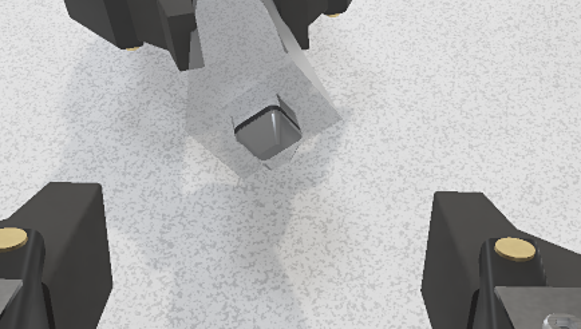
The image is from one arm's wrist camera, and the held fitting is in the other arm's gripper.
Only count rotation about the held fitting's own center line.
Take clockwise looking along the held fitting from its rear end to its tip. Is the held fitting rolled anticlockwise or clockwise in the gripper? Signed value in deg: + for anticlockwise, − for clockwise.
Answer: -30
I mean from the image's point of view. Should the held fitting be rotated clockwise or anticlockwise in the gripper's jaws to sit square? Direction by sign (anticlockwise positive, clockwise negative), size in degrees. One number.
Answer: -30
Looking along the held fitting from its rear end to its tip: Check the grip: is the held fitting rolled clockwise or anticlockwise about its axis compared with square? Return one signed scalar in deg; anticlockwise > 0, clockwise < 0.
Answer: -30
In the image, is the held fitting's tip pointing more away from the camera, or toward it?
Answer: toward
